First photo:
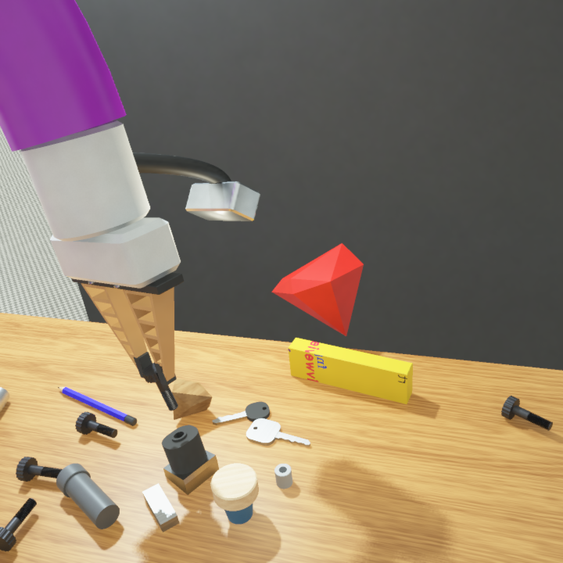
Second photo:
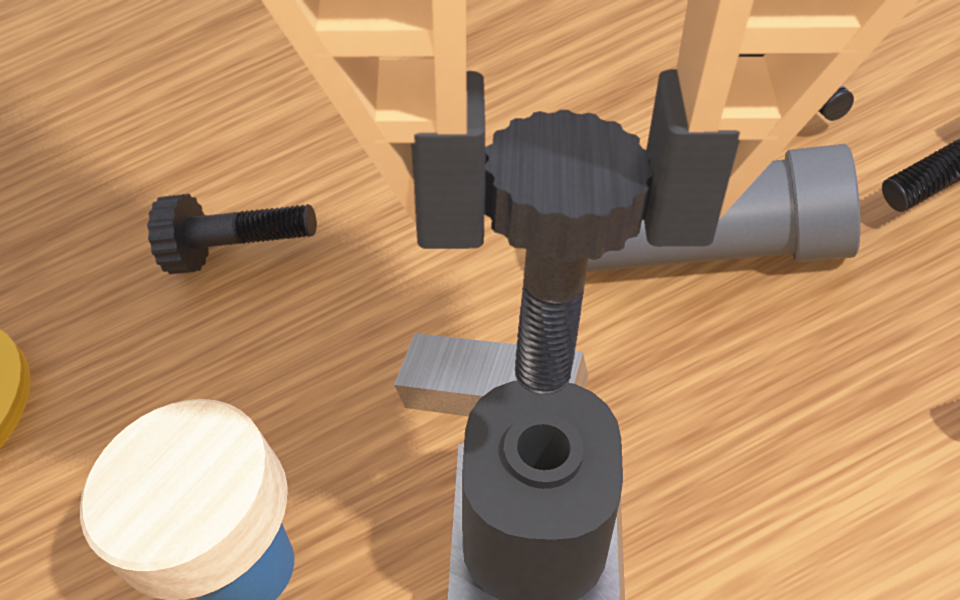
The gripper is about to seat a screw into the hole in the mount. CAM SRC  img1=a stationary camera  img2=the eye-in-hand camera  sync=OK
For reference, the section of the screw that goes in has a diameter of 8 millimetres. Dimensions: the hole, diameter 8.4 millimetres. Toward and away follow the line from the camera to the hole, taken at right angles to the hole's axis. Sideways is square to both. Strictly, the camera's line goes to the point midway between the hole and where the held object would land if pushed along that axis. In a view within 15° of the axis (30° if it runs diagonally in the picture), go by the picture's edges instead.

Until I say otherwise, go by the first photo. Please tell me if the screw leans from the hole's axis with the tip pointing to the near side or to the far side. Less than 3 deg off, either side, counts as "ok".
ok
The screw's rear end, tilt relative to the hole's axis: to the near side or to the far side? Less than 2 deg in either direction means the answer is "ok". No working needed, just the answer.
ok
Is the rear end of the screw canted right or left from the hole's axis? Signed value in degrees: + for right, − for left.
-5
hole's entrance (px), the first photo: (178, 435)
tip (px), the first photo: (173, 407)
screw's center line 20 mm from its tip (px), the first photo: (163, 386)
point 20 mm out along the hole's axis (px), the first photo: (170, 413)
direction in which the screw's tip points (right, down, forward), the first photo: [0.32, 0.87, 0.38]
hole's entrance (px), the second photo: (543, 446)
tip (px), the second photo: (542, 373)
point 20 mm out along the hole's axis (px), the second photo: (551, 372)
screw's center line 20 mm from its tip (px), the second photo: (555, 270)
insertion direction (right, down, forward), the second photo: [-0.01, 0.63, 0.77]
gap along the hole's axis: 24.1 mm
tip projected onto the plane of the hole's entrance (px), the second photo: (533, 464)
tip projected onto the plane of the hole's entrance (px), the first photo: (183, 433)
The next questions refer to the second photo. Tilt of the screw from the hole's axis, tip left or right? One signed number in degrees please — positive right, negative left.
-1
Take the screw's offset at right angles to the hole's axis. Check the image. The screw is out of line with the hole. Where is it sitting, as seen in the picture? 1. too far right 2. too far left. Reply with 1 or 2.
2
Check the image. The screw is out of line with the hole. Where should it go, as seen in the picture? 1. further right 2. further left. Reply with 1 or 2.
1
